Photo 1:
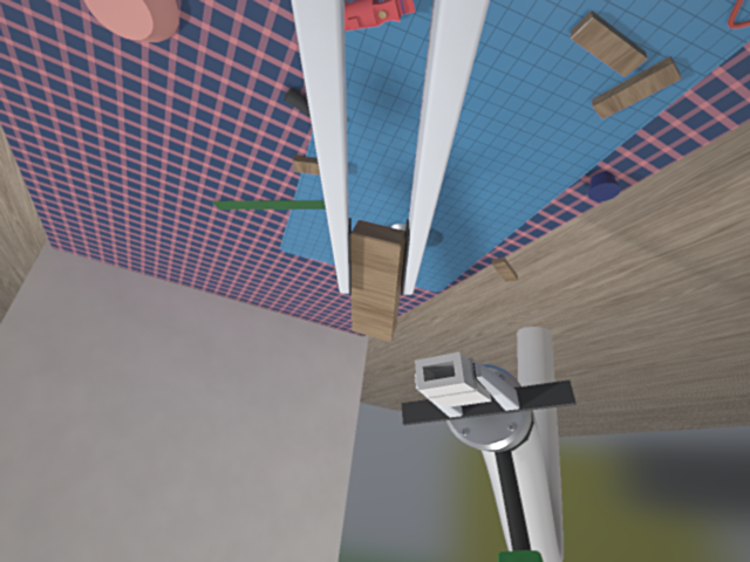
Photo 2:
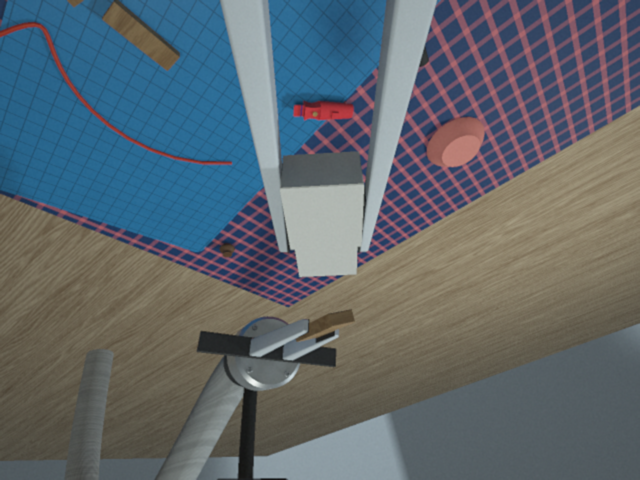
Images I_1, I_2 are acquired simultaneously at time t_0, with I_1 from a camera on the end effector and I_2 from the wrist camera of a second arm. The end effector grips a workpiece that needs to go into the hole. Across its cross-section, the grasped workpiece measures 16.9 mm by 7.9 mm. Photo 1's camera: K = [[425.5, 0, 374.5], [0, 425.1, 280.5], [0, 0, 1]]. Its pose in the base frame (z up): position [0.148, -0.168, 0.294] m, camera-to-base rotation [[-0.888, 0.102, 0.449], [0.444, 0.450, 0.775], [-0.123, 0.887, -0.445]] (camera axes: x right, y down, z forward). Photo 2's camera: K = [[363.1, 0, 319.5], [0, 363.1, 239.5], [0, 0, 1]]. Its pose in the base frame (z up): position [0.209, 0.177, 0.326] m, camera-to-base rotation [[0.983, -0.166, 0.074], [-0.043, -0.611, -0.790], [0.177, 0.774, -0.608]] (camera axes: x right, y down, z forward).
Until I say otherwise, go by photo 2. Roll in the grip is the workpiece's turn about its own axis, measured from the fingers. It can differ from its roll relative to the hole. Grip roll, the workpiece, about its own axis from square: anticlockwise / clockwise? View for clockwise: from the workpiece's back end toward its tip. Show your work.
Across its tip, its midline runs from (340, 311) to (343, 323)
Square in the fingers, that would run from (342, 311) to (342, 323)
So it's rolled about 18° clockwise
So: Clockwise

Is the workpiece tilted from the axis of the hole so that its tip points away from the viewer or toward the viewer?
Toward

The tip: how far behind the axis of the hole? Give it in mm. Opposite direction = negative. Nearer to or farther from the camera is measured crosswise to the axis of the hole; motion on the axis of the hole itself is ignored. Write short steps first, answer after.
Photo 2: tip at (342, 317), hole at (327, 261)
Photo 1: tip at (374, 329), hole at (438, 371)
Let g be the gap along the axis, d the offset away from photo 2's camera, and s the offset to the right in photo 2
s ≈ 6.2 mm
In photo 2 it looks 33.8 mm out along the axis: 0.63 g - 0.78 d + 0.02 s = 33.8
In photo 1 it looks 31.2 mm out along the axis: 0.38 g + 0.59 d + 0.71 s = 31.2
Solving: g = 61.0 mm, d = 6.1 mm
So: 6.1

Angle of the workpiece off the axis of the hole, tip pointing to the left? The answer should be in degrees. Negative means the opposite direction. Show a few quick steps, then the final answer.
Tip at (342, 317)
50 mm back along its center line: (308, 333)
If it were straight, that would be at (343, 354)
The difference has a component of 34.1 px to the left
At about 1.43 px/mm, that's 34.1 / 1.43 = 23.8 mm
Its back end leans asin(23.8 / 50) = 28° that way, so its tip points to the right
So: -28

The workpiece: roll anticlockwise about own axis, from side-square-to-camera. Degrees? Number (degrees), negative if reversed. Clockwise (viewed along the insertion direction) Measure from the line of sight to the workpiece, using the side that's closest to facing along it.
11

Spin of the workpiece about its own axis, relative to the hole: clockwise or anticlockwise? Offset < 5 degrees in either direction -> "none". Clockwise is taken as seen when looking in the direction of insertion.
Clockwise
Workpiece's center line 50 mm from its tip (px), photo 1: (378, 241)
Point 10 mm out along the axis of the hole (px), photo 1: (432, 367)
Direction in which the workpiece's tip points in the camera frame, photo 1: [-0.03, 0.67, 0.74]
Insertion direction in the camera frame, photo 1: [0.45, 0.38, 0.81]
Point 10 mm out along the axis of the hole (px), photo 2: (328, 274)
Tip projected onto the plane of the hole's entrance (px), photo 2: (340, 250)
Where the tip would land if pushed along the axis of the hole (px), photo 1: (426, 362)

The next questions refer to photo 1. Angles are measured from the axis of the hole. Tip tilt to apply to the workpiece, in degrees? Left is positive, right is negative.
-27°

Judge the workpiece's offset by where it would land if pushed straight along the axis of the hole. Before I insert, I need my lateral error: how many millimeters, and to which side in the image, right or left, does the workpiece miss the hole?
6.6 mm, left

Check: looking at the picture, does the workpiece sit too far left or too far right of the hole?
Too far left
